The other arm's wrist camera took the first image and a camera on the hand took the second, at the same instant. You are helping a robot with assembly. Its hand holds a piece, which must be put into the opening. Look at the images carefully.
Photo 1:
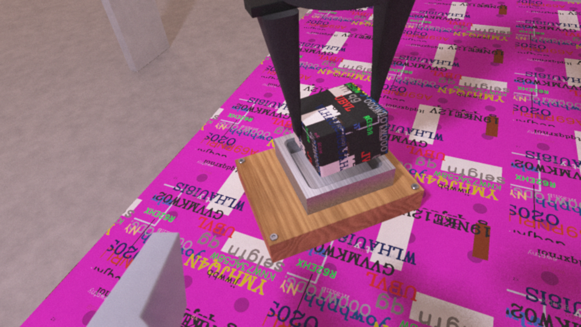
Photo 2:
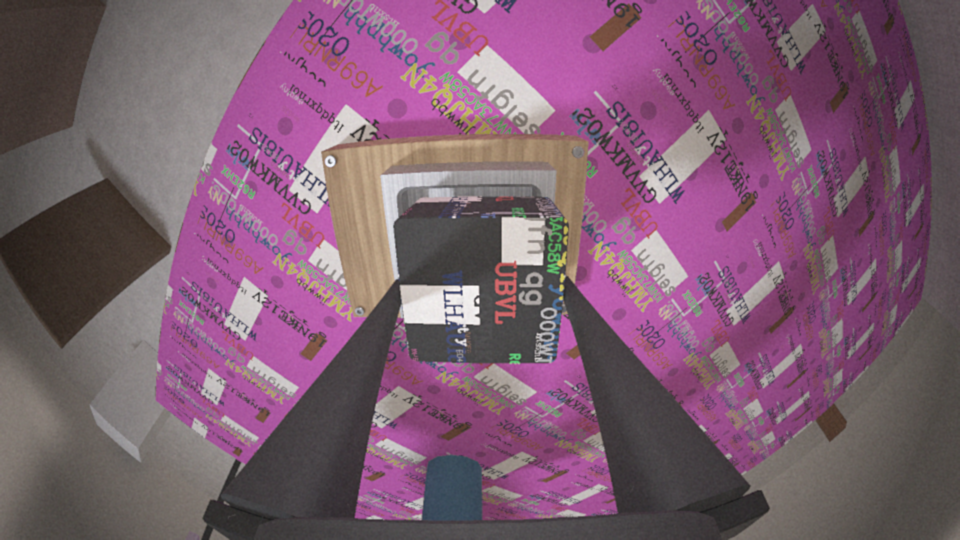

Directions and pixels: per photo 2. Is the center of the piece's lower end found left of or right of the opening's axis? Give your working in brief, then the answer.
Leading end at (484,260), opening at (470,251)
Gap along the axis ≈ 6.5 mm
Pushed straight in, it lands at (484,254)
Its miss has a component of 14.3 px right
Scale that way ≈ 2.12 px/mm
Offset = 14.3 / 2.12 = 6.7 mm
Answer: right
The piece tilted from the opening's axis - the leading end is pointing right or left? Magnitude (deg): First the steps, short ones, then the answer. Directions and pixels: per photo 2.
Leading end at (484,260)
30 mm back along its center line: (482,288)
If it were straight, that would be at (486,296)
The difference has a component of 4.2 px left
At about 2.63 px/mm, that's 4.2 / 2.63 = 1.6 mm
Its rear end leans asin(1.6 / 30) = 3° that way, so its leading end points right
Answer: right, 3 deg
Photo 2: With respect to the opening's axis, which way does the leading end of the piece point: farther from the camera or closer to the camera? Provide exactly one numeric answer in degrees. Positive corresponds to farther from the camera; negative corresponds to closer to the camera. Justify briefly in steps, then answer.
If it were straight, the piece would be seen about 27° from end-on
It's seen about 21° from end-on
Its rear end leans 27 - 21 = 6° closer to the camera, so its leading end points farther from the camera
Answer: 6
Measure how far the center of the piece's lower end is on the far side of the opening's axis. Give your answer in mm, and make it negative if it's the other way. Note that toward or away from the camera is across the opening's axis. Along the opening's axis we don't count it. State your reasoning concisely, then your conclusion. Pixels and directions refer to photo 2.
Photo 2: leading end at (484,260), opening at (470,251)
Photo 1: leading end at (339,145), opening at (331,152)
Let g be the gap along the axis, d the offset away from photo 2's camera, and s the offset to the right in photo 2
s ≈ 6.8 mm
In photo 2 it looks 3.9 mm out along the axis: 0.44 g + 0.9 d - 0.04 s = 3.9
In photo 1 it looks 5.7 mm out along the axis: 0.74 g - 0.62 d + 0.27 s = 5.7
Solving: g = 6.5 mm, d = 1.5 mm
Answer: 1.5
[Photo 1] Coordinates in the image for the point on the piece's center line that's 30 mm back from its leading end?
(336,115)
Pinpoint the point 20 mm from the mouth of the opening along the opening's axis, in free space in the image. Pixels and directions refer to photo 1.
(331,134)
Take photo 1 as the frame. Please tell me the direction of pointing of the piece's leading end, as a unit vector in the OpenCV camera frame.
[0.16, 0.77, 0.62]
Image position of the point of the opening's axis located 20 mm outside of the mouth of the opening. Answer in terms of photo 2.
(469,272)
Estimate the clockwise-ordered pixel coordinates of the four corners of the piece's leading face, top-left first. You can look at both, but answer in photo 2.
(416,197), (552,196), (545,317), (426,316)
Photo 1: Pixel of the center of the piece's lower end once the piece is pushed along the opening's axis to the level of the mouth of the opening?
(339,151)
